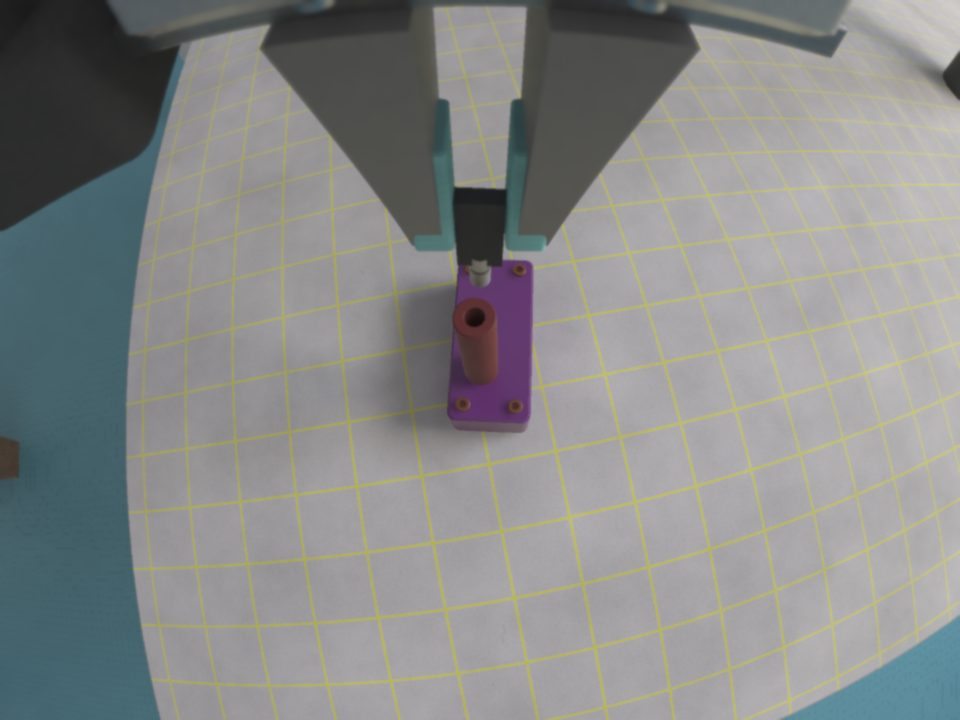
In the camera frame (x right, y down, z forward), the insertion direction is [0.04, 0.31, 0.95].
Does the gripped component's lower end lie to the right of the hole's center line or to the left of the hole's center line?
Right
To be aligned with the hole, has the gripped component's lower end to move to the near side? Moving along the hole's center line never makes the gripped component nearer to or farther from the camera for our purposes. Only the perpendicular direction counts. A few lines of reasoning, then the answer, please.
Tip at (480, 278), hole at (474, 317)
Gap along the axis ≈ 9.1 mm
Pushed straight in, it lands at (481, 294)
Its miss has a component of 22.2 px to the far side
Scale that way ≈ 3.39 px/mm
Offset = 22.2 / 3.39 = 6.5 mm
Answer: Yes
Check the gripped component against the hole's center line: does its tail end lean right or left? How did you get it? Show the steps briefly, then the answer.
Tip at (480, 278)
30 mm back along its center line: (480, 209)
If it were straight, that would be at (473, 211)
The difference has a component of 6.4 px right
At about 4.95 px/mm, that's 6.4 / 4.95 = 1.3 mm
Its tail end leans asin(1.3 / 30) = 2° that way, so its tip points left
Answer: Right
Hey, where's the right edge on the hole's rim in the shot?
(484, 316)
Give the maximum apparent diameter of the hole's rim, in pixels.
21
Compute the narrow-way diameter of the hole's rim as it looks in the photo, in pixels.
19
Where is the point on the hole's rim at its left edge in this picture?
(463, 318)
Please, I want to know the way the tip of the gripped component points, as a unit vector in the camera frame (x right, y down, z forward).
[0.00, 0.32, 0.95]
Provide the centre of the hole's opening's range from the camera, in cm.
13.5 cm
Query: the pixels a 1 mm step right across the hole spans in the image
3.8
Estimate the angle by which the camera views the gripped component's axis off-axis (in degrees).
28
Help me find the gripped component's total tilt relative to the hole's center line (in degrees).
2
